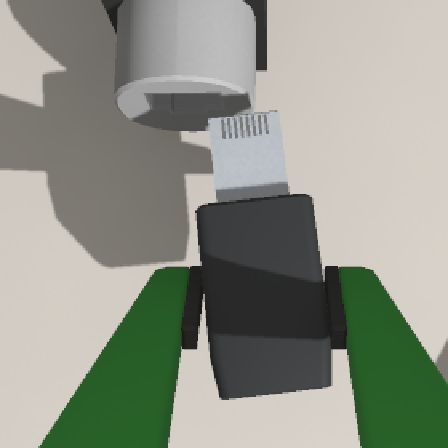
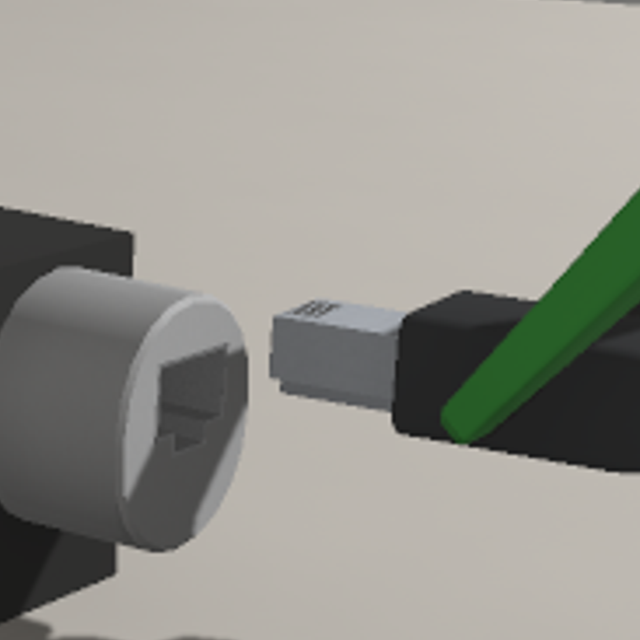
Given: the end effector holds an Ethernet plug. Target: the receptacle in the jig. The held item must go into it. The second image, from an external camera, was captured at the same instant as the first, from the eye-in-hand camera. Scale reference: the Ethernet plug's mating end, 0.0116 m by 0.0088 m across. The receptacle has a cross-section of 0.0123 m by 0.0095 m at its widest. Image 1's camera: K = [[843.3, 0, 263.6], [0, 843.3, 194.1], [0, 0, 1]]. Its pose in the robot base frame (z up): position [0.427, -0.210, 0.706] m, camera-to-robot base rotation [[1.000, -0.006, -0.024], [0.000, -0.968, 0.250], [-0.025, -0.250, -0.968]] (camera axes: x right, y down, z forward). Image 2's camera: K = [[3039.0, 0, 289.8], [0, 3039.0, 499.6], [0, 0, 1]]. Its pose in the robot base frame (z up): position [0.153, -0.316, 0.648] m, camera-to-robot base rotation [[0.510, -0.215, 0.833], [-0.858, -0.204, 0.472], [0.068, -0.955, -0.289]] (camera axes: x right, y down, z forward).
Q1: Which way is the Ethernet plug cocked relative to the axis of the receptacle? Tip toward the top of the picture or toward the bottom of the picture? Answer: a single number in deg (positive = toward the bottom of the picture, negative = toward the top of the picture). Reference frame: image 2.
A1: +2

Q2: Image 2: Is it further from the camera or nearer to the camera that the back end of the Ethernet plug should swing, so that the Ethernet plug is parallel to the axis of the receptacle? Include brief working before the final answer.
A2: If it were straight, the Ethernet plug would be seen about 61° from end-on
It's seen about 68° from end-on
Its back end leans 68 - 61 = 7° further from the camera, so its tip points nearer to the camera
Answer: nearer

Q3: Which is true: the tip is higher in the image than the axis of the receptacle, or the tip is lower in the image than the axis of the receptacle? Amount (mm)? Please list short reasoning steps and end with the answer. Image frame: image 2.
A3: Tip at (292, 337), receptacle at (191, 392)
Gap along the axis ≈ 5.4 mm
Pushed straight in, it lands at (248, 328)
Its miss has a component of 74.4 px toward the top of the picture
Scale that way ≈ 9.64 px/mm
Offset = 74.4 / 9.64 = 7.7 mm
Answer: higher, 7.7 mm

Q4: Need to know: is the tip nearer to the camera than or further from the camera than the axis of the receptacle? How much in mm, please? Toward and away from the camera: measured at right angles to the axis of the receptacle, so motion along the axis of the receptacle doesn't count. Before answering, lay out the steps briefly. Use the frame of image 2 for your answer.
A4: Image 2: tip at (292, 337), receptacle at (191, 392)
Image 1: tip at (243, 120), receptacle at (185, 101)
Let g be the gap along the axis, d the offset away from image 2's camera, and s the offset downward in image 2
s ≈ -7.7 mm
In image 2 it looks 9.0 mm out along the axis: 0.86 g + 0.51 d + 0.01 s = 9.0
In image 1 it looks 9.8 mm across the axis (right is positive): 0.99 d - 0.16 s = 9.8
Solving: g = 5.4 mm, d = 8.7 mm
Answer: further, 8.7 mm
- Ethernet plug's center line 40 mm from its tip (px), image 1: (272, 363)
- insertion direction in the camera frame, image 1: [0.00, -0.97, 0.25]
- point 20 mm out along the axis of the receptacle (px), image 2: (361, 429)
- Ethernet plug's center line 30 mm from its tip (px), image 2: (564, 383)
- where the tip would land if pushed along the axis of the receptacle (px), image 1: (243, 90)
